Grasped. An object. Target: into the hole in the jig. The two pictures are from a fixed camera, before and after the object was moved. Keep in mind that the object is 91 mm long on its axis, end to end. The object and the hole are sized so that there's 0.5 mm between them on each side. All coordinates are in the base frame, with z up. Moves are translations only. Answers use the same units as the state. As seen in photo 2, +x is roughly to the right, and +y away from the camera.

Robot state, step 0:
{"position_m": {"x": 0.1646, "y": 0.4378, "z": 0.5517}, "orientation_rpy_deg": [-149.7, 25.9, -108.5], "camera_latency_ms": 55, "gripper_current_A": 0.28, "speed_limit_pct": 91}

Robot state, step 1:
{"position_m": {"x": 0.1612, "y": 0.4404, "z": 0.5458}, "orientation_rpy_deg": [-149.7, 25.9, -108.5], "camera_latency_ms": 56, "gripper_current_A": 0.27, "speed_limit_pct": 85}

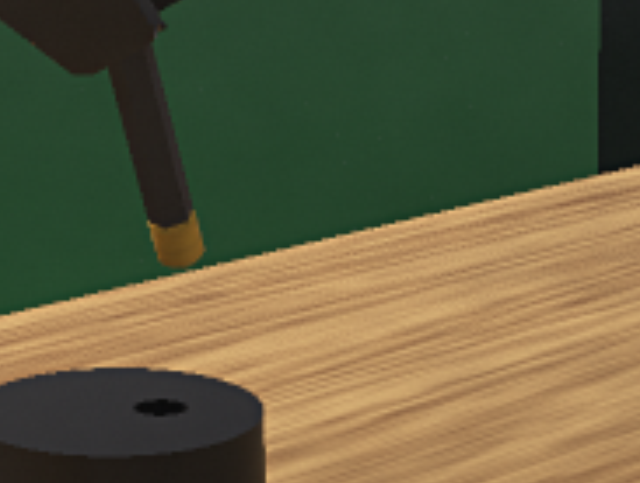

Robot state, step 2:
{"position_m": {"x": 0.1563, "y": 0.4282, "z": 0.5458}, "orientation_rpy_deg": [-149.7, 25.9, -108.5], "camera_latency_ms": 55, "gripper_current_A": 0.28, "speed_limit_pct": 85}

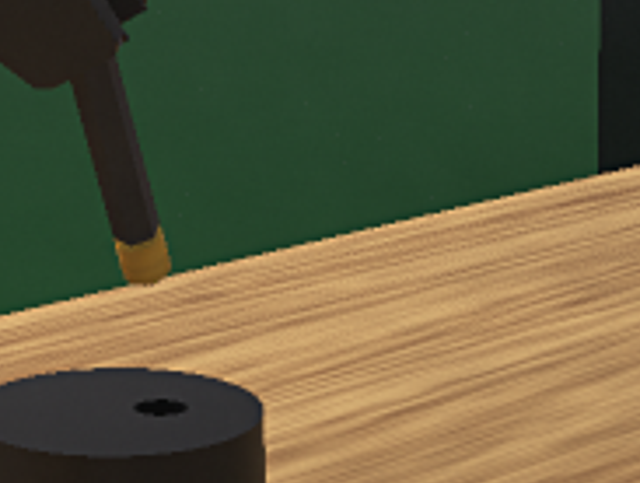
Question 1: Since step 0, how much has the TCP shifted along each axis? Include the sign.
{"x": -0.0083, "y": -0.0096, "z": -0.0059}
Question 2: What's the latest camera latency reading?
55 ms
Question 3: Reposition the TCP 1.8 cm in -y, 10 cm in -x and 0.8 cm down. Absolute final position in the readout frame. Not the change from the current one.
{"x": 0.0563, "y": 0.4102, "z": 0.5378}
